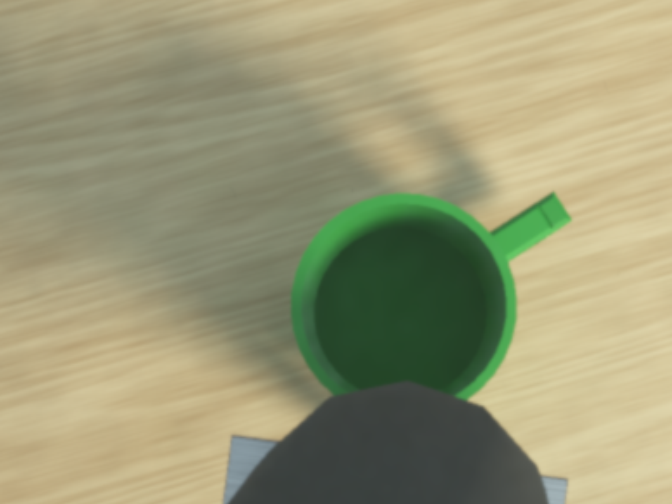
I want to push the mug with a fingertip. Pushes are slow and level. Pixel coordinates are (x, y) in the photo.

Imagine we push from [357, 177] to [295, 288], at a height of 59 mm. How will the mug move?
It slides, and turns counterclockwise by about 30° (seen from above).

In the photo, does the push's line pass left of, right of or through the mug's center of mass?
Left of it

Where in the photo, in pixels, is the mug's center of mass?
[415, 302]

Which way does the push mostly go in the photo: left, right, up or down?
down
